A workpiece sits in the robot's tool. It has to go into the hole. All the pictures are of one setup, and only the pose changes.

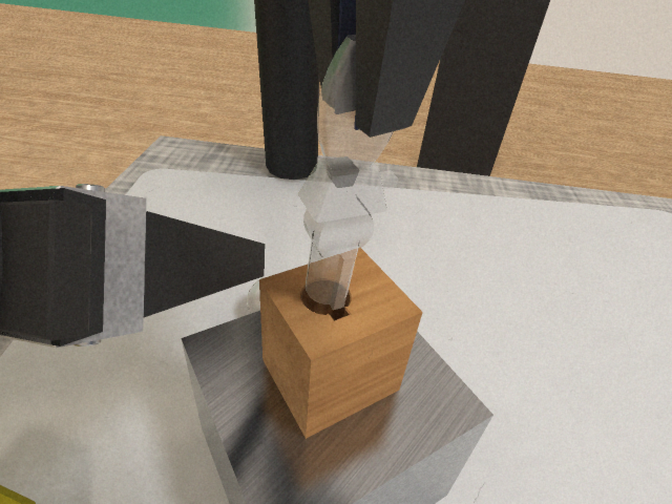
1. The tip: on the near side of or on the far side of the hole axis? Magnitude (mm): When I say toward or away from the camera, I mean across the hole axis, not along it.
near side, 0.1 mm
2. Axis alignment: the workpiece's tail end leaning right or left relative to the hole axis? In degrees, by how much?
right, 3.8°
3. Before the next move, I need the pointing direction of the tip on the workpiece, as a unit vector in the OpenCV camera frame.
[-0.14, 0.74, 0.66]

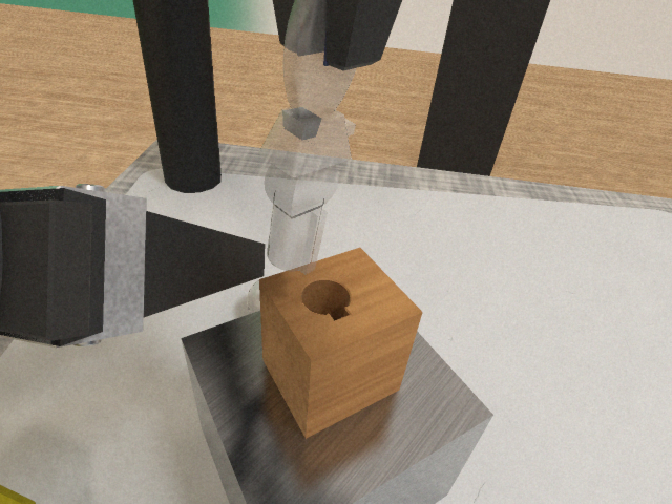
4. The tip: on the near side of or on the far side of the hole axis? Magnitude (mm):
far side, 1.0 mm
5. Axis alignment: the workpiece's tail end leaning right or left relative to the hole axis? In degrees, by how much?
right, 6.6°
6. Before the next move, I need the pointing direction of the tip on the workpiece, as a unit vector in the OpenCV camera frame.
[-0.19, 0.76, 0.62]

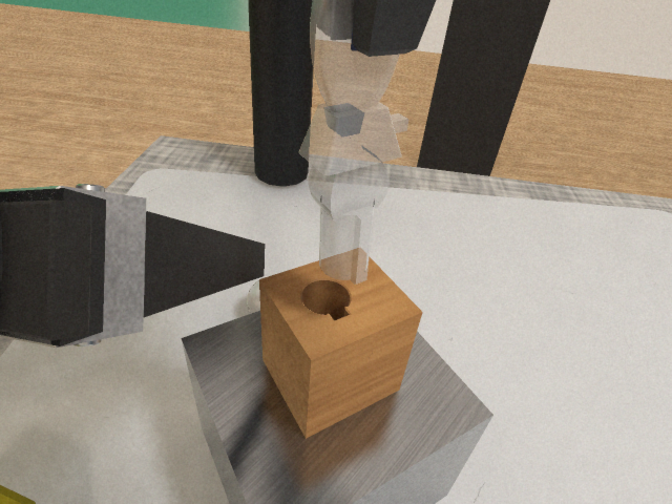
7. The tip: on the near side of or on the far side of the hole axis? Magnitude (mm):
near side, 5.9 mm
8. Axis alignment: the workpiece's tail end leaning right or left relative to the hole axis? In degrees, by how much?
left, 2.4°
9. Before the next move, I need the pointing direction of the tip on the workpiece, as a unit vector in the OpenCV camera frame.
[-0.04, 0.78, 0.62]

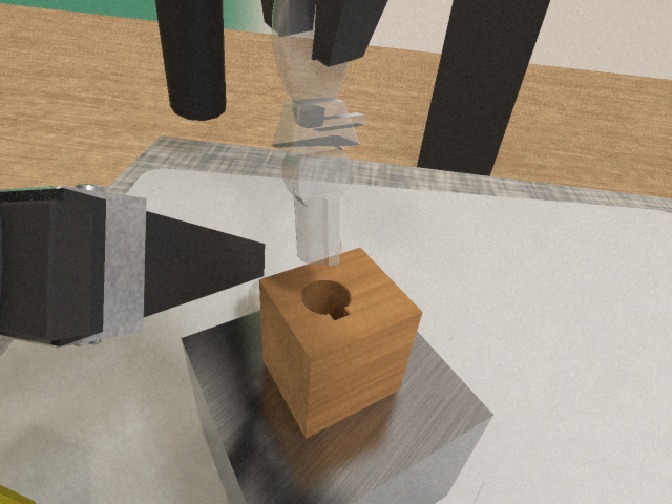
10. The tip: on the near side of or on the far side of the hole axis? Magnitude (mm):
far side, 3.5 mm
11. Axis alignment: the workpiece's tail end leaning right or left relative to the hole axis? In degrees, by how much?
left, 5.4°
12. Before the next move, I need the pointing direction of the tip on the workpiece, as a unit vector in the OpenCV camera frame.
[0.01, 0.88, 0.47]

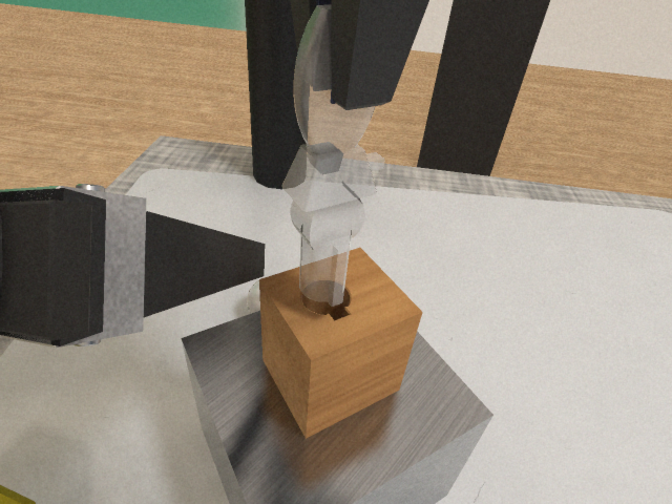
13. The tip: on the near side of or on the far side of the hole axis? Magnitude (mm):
near side, 4.3 mm
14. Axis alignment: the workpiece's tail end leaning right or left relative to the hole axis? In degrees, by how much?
0.0°
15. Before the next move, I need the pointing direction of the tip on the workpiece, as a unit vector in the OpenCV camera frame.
[-0.08, 0.77, 0.63]

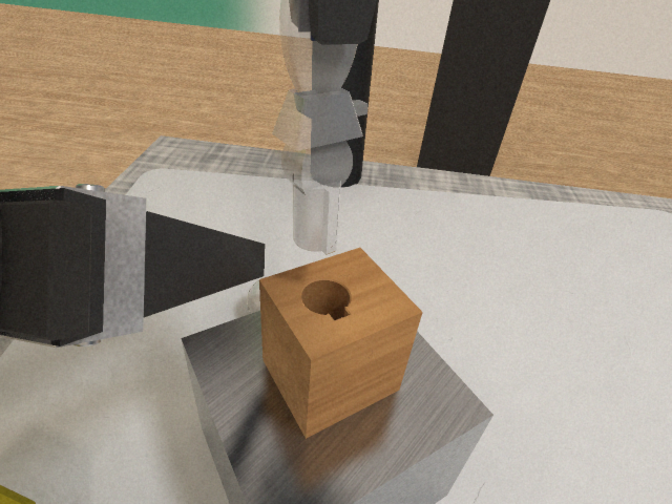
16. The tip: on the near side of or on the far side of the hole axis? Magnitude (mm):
far side, 7.5 mm
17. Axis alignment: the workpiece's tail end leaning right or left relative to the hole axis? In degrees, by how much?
left, 1.6°
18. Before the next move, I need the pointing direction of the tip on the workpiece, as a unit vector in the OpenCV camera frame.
[-0.05, 0.80, 0.60]

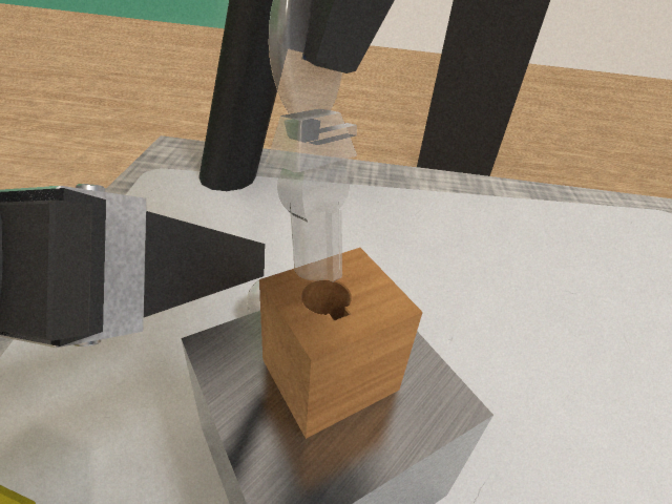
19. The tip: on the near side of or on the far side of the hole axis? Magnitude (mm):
near side, 1.6 mm
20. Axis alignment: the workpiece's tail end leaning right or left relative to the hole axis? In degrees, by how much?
left, 5.6°
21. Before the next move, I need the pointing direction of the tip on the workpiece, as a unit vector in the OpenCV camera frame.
[0.02, 0.88, 0.48]
